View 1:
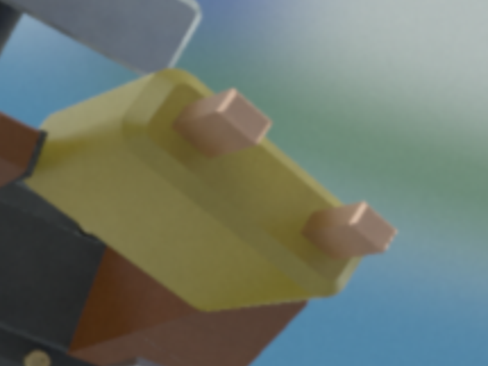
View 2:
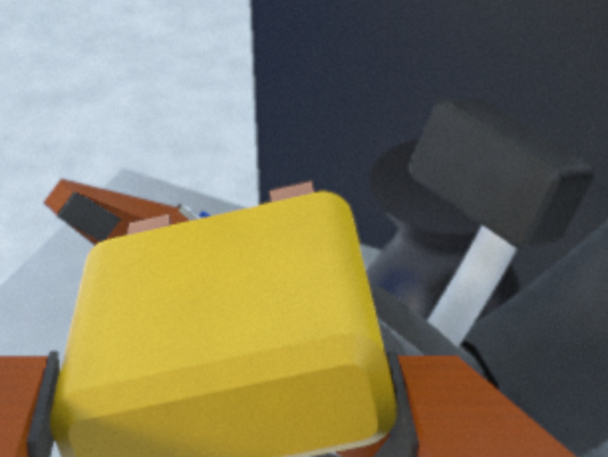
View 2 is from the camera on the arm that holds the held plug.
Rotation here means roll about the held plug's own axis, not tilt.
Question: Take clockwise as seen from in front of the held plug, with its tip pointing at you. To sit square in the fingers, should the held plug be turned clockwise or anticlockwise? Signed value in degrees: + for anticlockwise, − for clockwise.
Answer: 13.9

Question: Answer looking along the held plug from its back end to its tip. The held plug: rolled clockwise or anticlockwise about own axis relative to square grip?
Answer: anticlockwise
